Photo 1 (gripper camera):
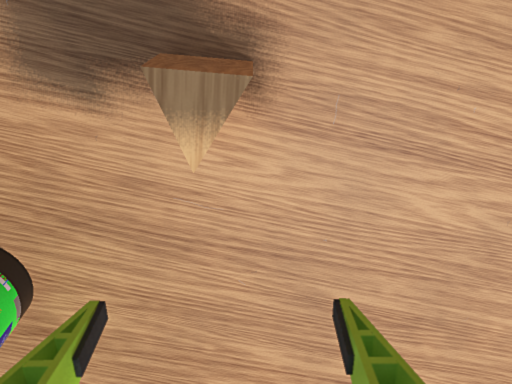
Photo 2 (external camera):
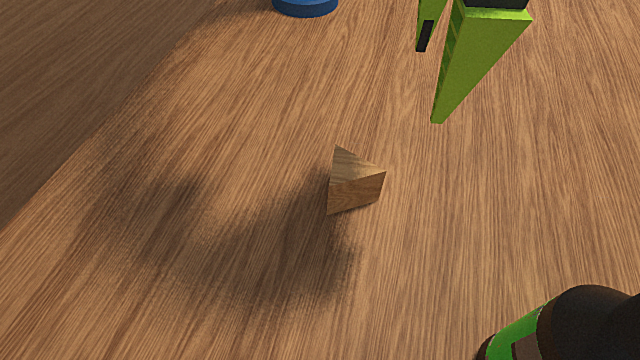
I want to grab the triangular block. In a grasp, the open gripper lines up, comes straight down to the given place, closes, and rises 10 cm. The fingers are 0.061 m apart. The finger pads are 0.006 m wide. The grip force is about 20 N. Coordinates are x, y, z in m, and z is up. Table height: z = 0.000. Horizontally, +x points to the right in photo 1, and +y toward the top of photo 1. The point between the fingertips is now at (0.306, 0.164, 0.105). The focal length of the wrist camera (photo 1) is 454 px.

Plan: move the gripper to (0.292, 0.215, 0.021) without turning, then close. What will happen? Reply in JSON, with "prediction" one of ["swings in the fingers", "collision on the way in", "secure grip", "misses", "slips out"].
{"prediction": "secure grip"}
